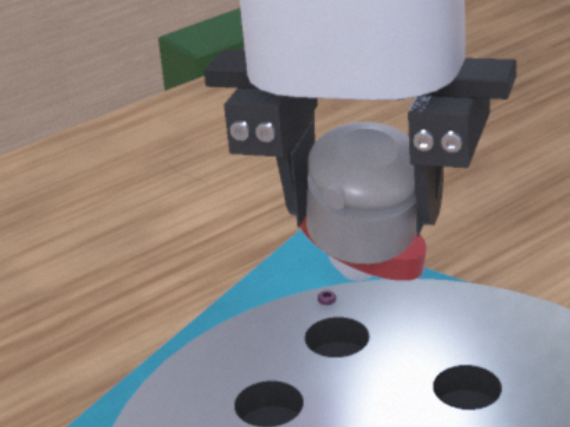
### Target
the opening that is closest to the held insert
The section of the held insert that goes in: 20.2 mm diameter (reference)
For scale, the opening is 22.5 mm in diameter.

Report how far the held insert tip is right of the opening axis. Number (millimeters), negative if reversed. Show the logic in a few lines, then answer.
Bottom at [357, 266], opening at [337, 336]
Gap along the axis ≈ 27.0 mm
Pushed straight in, it lands at [360, 330]
Its miss has a component of 23.2 px right
Scale that way ≈ 2.92 px/mm
Offset = 23.2 / 2.92 = 7.9 mm
Answer: 7.9
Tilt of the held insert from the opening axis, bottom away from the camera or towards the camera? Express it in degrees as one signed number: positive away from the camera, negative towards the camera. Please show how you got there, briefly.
If it were straight, the held insert would be seen about 55° from end-on
It's seen about 42° from end-on
Its back end leans 55 - 42 = 13° towards the camera, so its bottom points away from the camera
Answer: 13
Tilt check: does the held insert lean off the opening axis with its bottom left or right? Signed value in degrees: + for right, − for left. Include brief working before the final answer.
Bottom at [357, 266]
50 mm back along its center line: [367, 156]
If it were straight, that would be at [353, 134]
The difference has a component of 12.8 px right
At about 3.28 px/mm, that's 12.8 / 3.28 = 3.9 mm
Its back end leans asin(3.9 / 50) = 4° that way, so its bottom points left
Answer: -4
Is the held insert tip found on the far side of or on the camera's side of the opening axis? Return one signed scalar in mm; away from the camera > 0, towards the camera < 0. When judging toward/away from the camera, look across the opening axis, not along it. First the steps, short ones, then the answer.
Bottom at [357, 266], opening at [337, 336]
Gap along the axis ≈ 27.0 mm
Pushed straight in, it lands at [360, 330]
Its miss has a component of 5.1 px away from the camera
Scale that way ≈ 1.82 px/mm
Offset = 5.1 / 1.82 = 2.8 mm
Answer: 2.8
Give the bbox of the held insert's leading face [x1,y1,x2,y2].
[339, 253, 376, 280]
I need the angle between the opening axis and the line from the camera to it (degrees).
51°
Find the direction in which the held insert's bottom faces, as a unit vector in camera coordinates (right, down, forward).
[-0.02, 0.69, 0.73]
